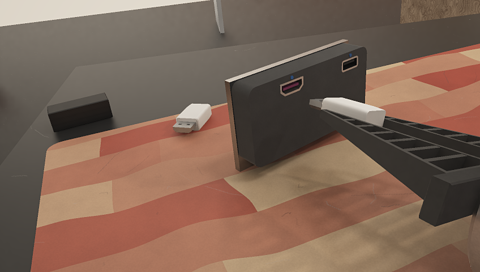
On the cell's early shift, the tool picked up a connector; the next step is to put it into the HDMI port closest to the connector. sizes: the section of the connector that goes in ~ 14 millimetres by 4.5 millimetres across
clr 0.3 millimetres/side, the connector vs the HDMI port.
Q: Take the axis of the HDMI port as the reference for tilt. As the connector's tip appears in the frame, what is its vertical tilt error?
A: Tip tilted down
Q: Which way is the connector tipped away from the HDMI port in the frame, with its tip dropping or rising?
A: dropping
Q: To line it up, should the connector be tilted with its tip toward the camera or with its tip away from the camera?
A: Tilt it 4° with its tip away from the camera.
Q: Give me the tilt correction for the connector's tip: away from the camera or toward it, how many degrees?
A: Away from the camera, 4°
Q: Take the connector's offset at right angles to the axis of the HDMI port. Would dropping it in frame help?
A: No
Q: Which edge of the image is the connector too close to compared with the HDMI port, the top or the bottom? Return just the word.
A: bottom
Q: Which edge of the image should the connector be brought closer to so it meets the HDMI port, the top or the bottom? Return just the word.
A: top
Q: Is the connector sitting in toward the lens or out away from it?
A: out
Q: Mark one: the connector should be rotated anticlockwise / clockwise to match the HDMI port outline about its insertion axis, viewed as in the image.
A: anticlockwise
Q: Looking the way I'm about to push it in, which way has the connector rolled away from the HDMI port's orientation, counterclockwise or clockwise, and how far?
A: Clockwise, 18°.
